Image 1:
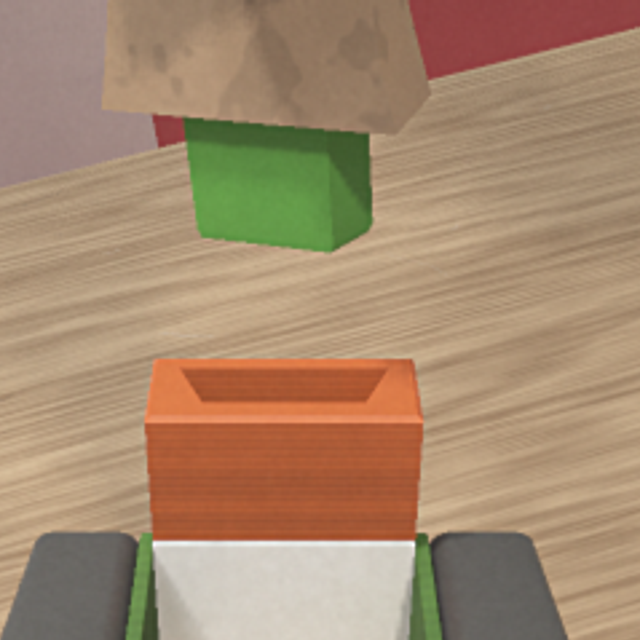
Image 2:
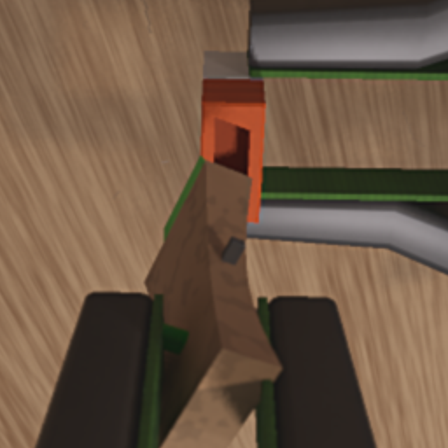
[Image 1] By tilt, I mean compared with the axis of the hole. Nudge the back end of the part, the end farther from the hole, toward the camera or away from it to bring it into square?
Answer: Away from it
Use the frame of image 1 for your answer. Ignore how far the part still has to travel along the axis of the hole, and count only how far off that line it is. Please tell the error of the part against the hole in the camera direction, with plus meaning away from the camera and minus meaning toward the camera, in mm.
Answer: +5.6 mm
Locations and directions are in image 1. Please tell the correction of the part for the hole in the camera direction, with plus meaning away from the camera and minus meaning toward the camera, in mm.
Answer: -5.6 mm
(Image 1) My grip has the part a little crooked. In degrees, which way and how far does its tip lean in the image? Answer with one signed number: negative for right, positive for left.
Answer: -5°
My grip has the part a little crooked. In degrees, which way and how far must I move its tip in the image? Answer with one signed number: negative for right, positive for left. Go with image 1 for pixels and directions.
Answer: 5°
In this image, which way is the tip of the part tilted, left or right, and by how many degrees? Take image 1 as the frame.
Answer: Right, 5 degrees
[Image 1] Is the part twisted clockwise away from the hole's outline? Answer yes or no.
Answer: Yes
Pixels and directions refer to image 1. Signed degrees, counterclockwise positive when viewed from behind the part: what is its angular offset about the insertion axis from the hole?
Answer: -24
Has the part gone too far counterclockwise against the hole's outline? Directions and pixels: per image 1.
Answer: No
